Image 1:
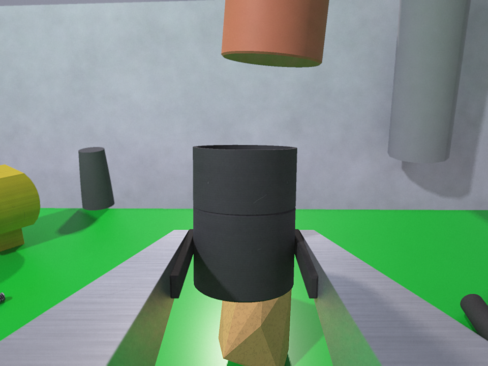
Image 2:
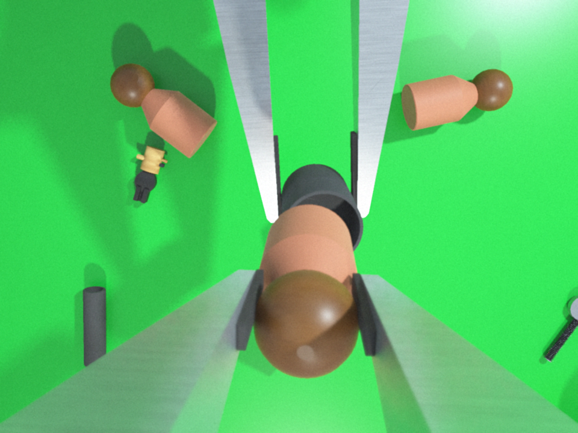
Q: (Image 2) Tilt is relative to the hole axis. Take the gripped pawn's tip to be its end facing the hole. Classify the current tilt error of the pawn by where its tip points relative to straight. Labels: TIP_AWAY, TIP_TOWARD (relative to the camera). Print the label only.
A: TIP_AWAY

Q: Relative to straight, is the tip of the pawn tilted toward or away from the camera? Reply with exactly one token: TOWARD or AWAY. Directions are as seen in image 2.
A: AWAY

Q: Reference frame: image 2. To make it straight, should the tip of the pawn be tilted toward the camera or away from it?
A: The tip should be tilted 3° toward the camera.

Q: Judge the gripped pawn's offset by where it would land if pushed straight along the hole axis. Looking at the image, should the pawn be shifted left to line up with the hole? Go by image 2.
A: No

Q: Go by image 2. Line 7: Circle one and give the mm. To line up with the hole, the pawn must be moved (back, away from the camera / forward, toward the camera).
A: Back, away from the camera, 5.3 mm

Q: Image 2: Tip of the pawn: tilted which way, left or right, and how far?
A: 4° to the right

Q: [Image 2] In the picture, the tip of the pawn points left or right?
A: right
